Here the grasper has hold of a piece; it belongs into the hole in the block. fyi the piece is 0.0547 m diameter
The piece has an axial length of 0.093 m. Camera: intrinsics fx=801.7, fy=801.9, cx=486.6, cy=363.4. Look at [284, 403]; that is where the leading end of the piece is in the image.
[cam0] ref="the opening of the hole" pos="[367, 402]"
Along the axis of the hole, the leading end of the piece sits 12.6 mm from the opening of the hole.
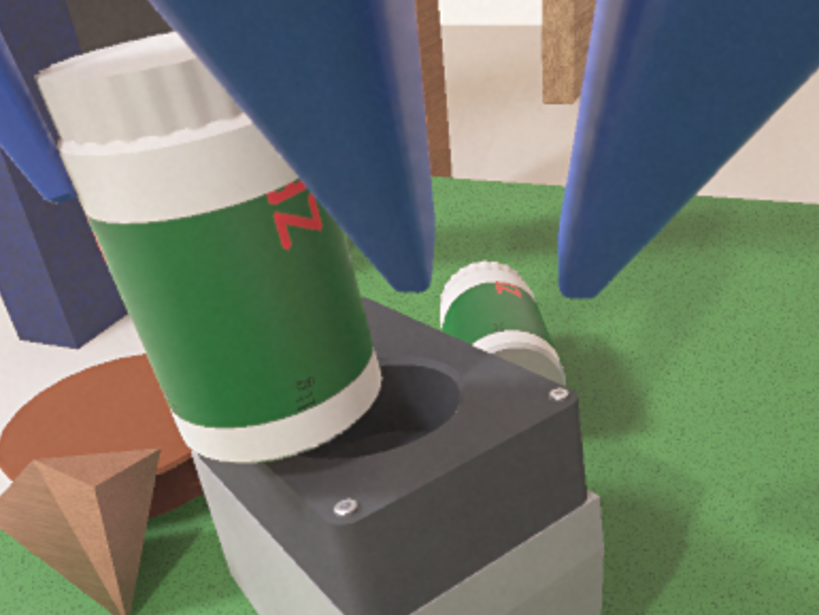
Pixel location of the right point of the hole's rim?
[456, 379]
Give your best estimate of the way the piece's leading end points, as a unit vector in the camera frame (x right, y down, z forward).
[0.15, 0.84, 0.52]
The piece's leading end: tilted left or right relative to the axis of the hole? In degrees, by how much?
Right, 2 deg
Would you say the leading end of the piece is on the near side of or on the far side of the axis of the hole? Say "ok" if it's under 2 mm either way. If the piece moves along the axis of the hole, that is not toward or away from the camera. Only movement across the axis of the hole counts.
Near side
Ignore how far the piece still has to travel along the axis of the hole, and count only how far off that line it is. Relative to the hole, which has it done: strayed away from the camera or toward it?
toward
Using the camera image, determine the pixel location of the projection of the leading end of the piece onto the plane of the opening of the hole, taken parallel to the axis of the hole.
[295, 442]
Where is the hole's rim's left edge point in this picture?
[274, 426]
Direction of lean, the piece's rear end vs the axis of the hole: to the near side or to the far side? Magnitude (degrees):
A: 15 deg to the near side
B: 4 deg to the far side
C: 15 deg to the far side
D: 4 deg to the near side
D
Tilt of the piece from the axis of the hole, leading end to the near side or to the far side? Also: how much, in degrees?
Far side, 4 deg
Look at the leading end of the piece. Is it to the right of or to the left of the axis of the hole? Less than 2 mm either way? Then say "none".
Left
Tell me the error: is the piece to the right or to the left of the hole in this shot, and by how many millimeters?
To the left, 22.6 millimeters
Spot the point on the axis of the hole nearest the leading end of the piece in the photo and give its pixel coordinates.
[358, 365]
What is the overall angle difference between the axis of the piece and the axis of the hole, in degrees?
5 deg
